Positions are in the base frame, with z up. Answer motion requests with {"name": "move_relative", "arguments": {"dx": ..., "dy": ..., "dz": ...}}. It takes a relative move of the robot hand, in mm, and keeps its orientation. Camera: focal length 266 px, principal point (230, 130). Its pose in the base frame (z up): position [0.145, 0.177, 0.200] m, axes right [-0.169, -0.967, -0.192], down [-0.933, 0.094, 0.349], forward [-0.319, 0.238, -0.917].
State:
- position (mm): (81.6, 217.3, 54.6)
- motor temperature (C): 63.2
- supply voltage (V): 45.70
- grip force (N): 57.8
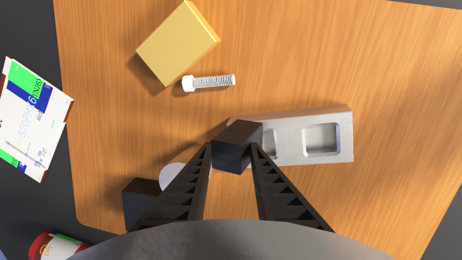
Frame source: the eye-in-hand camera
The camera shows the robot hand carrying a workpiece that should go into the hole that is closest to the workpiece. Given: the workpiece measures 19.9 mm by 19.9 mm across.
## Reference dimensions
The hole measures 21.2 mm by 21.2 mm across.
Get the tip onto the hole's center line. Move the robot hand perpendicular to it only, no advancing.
{"name": "move_relative", "arguments": {"dx": -12.7, "dy": -5.4, "dz": 0.0}}
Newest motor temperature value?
63.2 C
